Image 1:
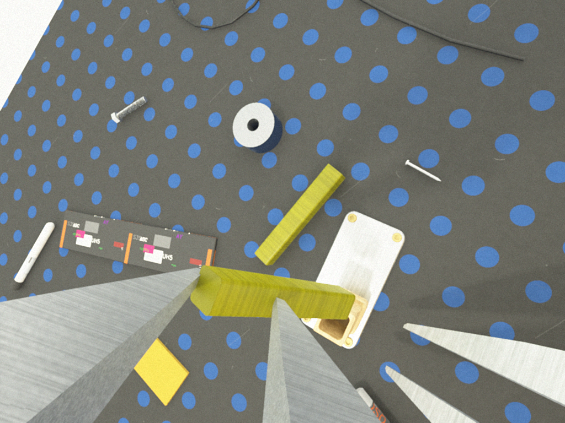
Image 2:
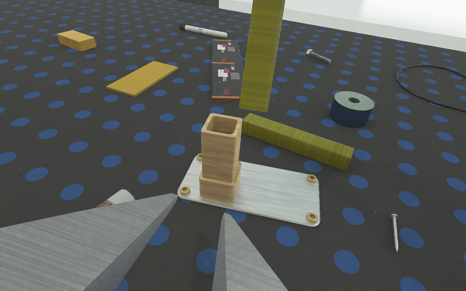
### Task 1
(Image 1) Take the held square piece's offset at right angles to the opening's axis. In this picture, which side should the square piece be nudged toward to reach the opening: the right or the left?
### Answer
It should be nudged toward the left.

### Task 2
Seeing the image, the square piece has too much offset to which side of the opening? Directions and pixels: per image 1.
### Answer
The right

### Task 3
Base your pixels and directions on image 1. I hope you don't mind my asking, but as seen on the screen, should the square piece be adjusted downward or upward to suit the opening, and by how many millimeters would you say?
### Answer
Downward, 14.6 mm

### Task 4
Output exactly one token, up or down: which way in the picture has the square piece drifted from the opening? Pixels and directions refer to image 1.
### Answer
up

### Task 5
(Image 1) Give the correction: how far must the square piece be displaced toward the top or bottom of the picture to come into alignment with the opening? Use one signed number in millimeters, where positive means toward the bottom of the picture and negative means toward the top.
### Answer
+14.6 mm

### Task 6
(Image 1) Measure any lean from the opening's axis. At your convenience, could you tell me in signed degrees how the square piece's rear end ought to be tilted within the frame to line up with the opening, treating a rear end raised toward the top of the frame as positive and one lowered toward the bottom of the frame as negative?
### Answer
-10°

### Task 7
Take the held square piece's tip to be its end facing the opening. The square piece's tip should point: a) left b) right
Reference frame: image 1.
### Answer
a
